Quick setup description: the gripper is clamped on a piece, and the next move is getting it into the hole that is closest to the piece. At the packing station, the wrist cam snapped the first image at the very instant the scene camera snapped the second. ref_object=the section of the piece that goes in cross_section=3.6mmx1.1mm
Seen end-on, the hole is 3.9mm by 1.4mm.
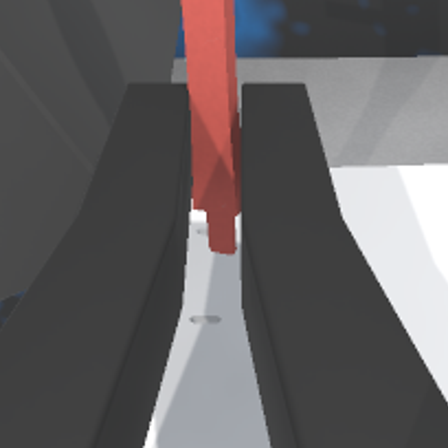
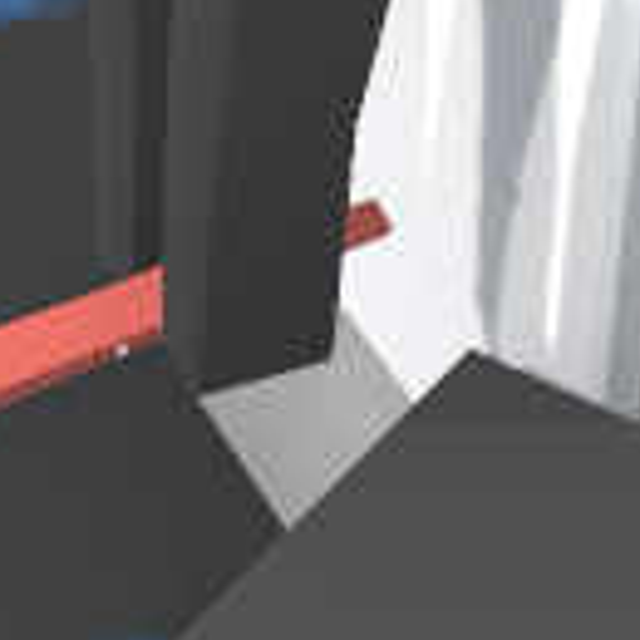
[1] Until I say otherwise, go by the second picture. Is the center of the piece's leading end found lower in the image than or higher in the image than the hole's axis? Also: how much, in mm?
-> Higher, 0.9 mm
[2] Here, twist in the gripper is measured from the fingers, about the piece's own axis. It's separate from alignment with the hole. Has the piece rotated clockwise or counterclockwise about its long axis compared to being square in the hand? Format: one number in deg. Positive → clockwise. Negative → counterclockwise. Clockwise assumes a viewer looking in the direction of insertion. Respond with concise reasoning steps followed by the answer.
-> Across its tip, its midline runs from (374, 200) to (391, 229)
Square in the fingers, that would run from (374, 205) to (392, 225)
So it's rolled about 21° clockwise
Final answer: 21
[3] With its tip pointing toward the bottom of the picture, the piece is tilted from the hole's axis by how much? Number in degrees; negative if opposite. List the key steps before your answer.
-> Tip at (383, 215)
30 mm back along its center line: (54, 345)
If it were straight, that would be at (46, 305)
The difference has a component of 40.5 px toward the bottom of the picture
At about 12.54 px/mm, that's 40.5 / 12.54 = 3.2 mm
Its rear end leans asin(3.2 / 30) = 6° that way, so its tip points toward the top of the picture
Final answer: -6
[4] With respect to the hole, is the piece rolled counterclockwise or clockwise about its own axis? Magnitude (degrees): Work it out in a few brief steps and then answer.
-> Across its tip, its midline runs from (374, 200) to (391, 229)
Matched to the hole, that would run from (374, 205) to (392, 225)
So it's rolled about 20° clockwise
Final answer: Clockwise, 20°
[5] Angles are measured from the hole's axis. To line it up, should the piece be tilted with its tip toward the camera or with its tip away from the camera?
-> Tilt it 3° with its tip away from the camera.
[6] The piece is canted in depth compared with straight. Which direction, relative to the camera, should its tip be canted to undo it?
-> Away from the camera
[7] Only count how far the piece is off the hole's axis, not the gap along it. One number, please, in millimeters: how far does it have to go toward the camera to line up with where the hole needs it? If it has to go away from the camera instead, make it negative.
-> +2.5 mm
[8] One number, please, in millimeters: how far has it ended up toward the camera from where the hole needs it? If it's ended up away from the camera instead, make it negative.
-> -2.5 mm
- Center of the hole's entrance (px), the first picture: (205, 319)
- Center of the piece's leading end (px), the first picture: (222, 251)
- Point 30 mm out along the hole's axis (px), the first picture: (196, 123)
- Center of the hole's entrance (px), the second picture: (513, 192)
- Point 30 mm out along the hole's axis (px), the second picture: (183, 280)
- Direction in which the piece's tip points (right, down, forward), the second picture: [0.89, -0.33, 0.31]
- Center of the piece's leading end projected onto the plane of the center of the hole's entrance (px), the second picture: (498, 184)
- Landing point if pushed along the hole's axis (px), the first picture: (224, 314)
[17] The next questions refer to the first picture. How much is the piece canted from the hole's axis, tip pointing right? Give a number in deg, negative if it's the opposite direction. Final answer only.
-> 2
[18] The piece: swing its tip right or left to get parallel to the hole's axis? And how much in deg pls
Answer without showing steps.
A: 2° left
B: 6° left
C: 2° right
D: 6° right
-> A
